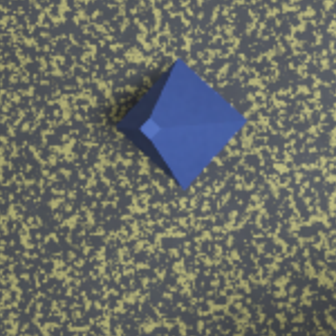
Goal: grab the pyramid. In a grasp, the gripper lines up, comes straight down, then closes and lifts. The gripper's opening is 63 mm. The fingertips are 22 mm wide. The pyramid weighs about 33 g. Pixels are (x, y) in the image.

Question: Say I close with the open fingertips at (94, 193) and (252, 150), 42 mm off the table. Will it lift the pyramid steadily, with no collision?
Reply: No
